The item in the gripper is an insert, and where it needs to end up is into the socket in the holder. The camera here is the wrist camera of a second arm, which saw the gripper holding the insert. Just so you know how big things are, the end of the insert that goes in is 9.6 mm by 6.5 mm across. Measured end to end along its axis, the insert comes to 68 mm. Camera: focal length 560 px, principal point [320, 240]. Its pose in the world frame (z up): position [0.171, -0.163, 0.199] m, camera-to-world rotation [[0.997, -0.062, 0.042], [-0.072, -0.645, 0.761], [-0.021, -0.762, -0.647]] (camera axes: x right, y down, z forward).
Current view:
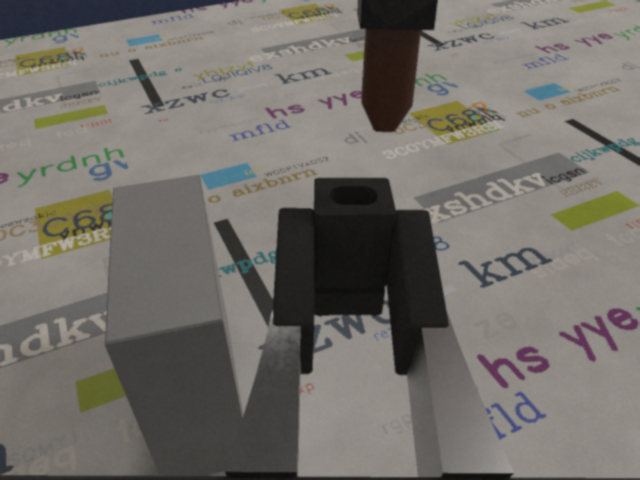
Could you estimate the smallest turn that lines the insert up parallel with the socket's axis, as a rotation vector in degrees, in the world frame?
[7, 0, 0]
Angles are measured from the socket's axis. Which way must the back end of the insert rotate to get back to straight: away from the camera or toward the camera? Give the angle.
Toward the camera, 6.9°
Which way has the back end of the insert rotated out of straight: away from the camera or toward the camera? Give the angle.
Away from the camera, 6.9°
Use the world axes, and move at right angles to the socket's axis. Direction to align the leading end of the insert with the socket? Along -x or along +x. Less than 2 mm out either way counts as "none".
-x
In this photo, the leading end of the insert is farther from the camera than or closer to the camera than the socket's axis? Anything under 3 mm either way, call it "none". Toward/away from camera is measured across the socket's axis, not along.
none
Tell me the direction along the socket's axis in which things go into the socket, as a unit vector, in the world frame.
[-0.04, 0.00, -1.00]
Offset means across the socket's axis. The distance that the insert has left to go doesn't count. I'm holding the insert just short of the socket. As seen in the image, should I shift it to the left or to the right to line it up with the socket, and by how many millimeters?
To the left, 4.9 mm
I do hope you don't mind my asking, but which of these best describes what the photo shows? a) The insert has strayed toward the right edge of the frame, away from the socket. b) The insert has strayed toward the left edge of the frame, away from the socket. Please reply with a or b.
a
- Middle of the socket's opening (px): [353, 195]
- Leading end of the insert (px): [384, 129]
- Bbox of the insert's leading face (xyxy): [373, 126, 396, 132]
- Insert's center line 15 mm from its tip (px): [391, 49]
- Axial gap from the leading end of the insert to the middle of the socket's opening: 15.2 mm
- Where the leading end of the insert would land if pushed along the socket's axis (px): [377, 194]
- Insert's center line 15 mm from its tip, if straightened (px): [392, 52]
